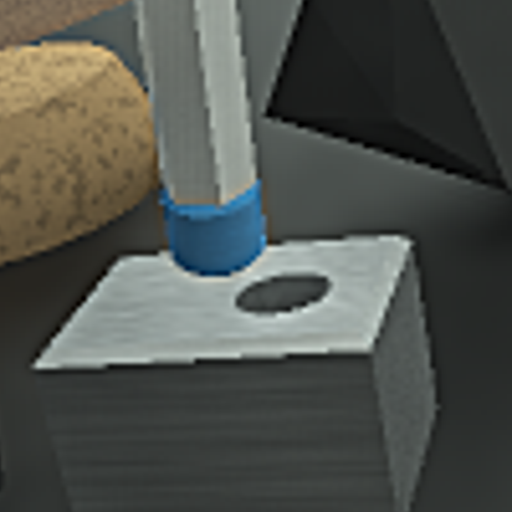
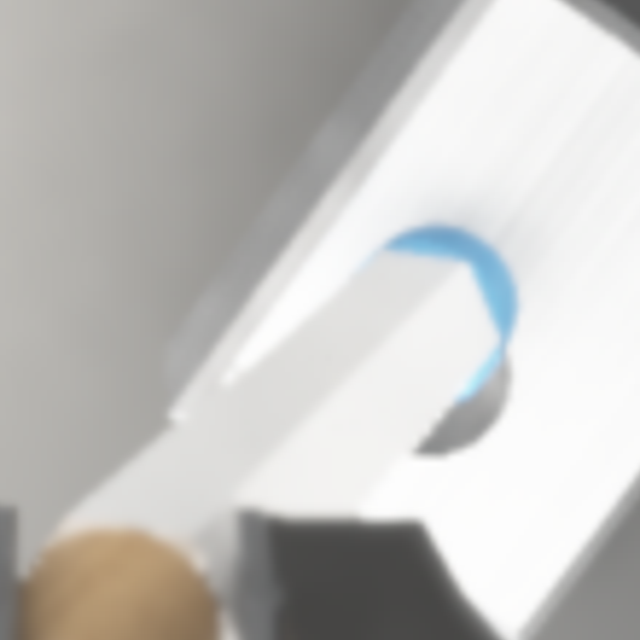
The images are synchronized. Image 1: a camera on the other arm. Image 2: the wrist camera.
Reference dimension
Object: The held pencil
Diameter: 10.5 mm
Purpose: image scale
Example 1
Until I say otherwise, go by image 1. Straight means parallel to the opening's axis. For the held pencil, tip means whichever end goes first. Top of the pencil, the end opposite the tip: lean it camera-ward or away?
Away
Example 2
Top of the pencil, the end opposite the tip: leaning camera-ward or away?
Camera-ward
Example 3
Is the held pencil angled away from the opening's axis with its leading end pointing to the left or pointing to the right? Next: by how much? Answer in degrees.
4 degrees left
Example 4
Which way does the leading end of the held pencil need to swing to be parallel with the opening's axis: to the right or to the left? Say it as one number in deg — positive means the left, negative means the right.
-4
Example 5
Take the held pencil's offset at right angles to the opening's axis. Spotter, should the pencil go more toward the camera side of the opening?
No
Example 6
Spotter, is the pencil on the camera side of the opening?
Yes
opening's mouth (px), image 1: (283,292)
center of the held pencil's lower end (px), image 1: (218,254)
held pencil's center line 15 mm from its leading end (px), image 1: (202,137)
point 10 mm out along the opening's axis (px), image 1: (267,210)
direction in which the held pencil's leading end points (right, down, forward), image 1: [0.10, 0.79, 0.60]
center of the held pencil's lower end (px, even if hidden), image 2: (439,302)
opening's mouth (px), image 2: (429,379)
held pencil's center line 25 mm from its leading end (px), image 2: (368,375)
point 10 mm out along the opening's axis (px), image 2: (443,410)
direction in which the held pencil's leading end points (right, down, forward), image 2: [0.33, -0.17, 0.93]
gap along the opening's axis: 6.8 mm
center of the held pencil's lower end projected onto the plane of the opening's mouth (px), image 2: (430,284)
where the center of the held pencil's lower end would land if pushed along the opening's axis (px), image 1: (230,310)
